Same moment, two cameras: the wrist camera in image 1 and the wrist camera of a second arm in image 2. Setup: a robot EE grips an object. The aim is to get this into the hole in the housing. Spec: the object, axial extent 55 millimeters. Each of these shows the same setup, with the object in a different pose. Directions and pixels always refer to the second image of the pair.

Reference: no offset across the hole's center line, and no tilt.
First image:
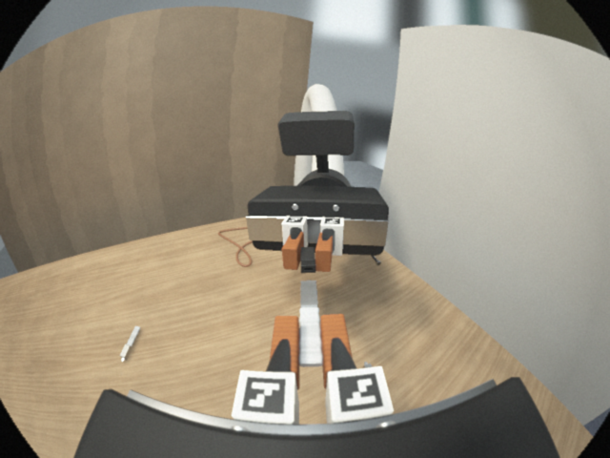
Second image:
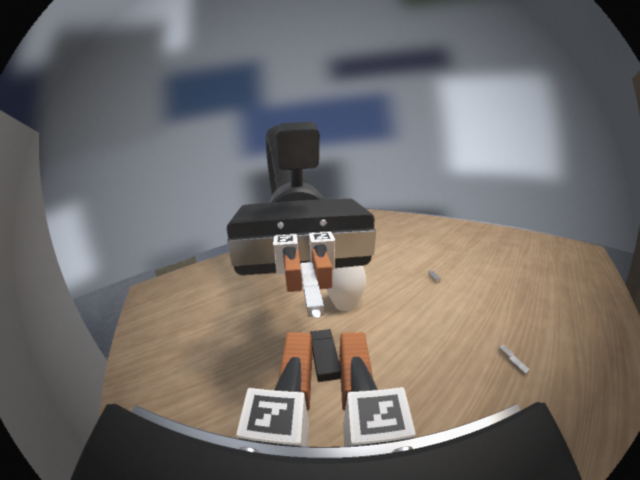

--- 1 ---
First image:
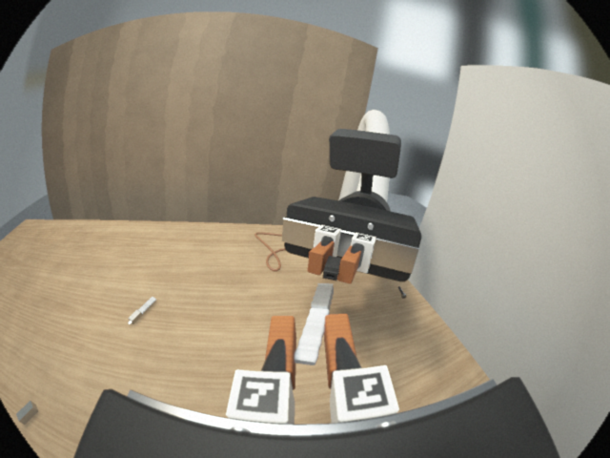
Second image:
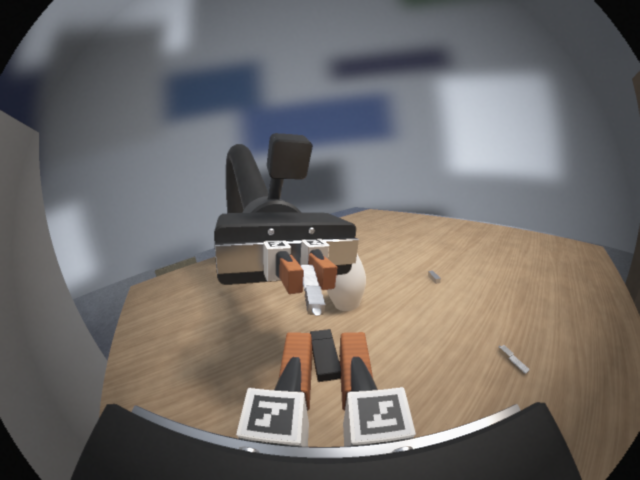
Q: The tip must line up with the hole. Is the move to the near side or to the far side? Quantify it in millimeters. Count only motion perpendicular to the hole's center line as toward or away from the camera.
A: 1 mm to the far side
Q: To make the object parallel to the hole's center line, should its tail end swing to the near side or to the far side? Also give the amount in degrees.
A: 3 deg to the near side
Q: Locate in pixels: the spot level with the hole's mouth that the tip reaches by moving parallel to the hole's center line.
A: (321, 332)
